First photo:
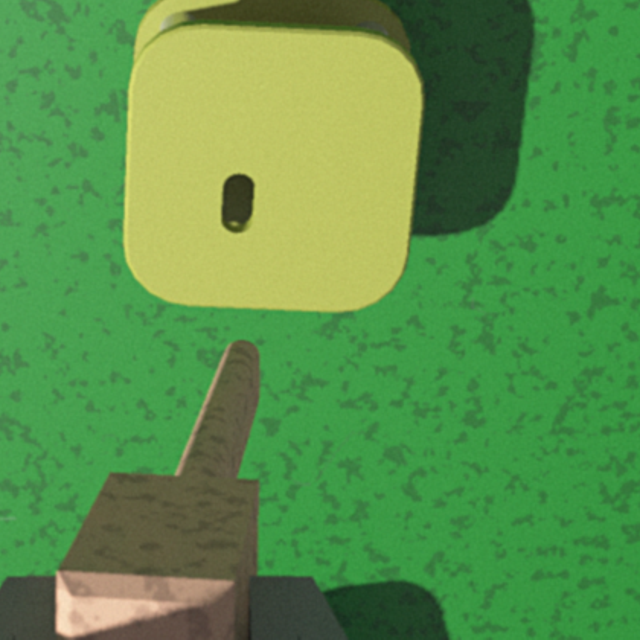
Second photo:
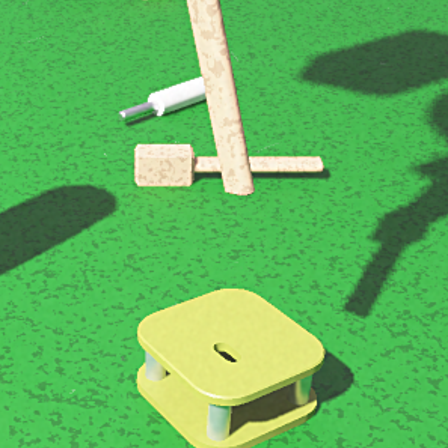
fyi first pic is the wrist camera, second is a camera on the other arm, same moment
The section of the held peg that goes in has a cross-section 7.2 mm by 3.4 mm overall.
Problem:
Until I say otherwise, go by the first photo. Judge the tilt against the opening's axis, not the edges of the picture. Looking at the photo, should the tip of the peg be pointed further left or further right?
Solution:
It should be pointed further left.
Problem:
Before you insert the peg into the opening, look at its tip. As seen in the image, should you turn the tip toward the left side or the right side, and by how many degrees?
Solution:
The left side, 5.7 degrees
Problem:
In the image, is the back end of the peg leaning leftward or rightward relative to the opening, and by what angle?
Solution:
Leftward, 5.7°
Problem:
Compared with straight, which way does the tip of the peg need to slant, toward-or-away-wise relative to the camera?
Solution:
Toward the camera
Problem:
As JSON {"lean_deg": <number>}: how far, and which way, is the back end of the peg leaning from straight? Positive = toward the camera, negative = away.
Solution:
{"lean_deg": 15.5}
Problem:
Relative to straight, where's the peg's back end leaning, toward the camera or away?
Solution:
It's leaning toward the camera.
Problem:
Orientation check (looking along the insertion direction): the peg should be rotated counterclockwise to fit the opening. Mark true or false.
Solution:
False
